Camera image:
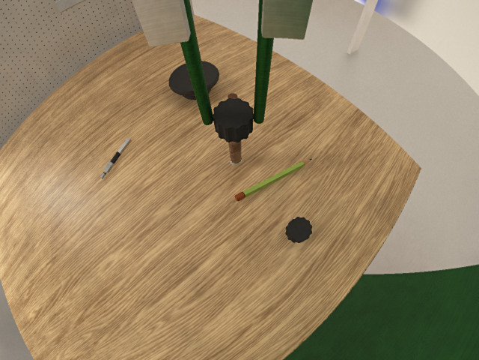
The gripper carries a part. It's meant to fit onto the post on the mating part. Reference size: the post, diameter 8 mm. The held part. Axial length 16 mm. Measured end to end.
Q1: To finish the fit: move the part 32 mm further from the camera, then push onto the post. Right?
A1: Yes. It's already straight, so go ahead.

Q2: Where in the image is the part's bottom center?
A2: (234, 127)

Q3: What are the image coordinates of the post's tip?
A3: (232, 96)

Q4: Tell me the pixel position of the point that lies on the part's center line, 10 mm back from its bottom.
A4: (233, 118)

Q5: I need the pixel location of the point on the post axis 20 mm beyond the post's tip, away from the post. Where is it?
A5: (231, 78)

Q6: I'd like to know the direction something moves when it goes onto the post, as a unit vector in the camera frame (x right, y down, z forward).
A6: [-0.01, 0.39, 0.92]

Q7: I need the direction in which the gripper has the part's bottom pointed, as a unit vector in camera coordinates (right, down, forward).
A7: [0.01, 0.40, 0.91]

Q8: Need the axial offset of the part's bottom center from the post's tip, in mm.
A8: 0

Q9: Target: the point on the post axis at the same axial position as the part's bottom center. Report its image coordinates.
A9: (232, 96)

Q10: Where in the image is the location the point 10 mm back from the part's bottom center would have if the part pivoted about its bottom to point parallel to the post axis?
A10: (233, 118)

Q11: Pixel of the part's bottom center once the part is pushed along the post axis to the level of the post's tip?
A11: (234, 127)

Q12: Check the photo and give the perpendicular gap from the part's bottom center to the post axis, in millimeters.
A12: 32
